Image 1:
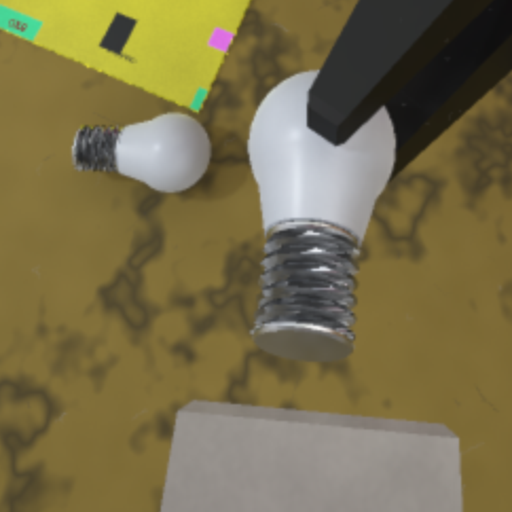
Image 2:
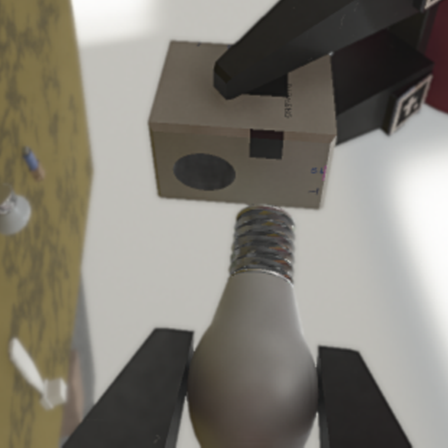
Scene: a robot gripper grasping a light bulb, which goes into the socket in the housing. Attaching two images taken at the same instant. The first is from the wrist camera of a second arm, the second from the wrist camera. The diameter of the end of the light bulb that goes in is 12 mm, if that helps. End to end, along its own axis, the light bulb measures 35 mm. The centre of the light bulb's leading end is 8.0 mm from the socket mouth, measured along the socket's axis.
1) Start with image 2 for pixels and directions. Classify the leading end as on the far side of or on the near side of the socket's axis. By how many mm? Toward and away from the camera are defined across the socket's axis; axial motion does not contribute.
far side, 1 mm

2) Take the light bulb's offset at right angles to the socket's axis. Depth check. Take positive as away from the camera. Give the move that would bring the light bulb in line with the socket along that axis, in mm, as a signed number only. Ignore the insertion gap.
-1

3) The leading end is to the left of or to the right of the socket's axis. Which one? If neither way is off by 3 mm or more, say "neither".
right

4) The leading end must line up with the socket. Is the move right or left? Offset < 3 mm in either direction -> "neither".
left

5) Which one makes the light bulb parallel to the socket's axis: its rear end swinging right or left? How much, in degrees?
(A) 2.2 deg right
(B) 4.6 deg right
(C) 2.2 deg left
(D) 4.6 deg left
A

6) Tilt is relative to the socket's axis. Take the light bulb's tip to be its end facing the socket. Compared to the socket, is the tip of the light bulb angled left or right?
Right.
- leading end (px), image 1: (302, 346)
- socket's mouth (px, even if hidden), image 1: (308, 452)
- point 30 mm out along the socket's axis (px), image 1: (324, 200)
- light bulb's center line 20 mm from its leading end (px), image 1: (318, 177)
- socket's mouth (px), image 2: (204, 172)
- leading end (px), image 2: (265, 220)
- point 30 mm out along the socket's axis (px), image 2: (176, 354)
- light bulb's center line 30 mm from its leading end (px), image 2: (248, 432)
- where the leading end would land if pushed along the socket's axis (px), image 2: (266, 180)
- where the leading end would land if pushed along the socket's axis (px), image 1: (295, 432)

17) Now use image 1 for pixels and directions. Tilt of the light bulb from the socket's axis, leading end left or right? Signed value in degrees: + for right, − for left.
-1.3

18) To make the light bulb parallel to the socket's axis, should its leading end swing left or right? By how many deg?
right, 1.3 deg

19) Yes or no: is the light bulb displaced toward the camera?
Yes

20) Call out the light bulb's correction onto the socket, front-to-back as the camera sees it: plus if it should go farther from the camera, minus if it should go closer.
+13 mm
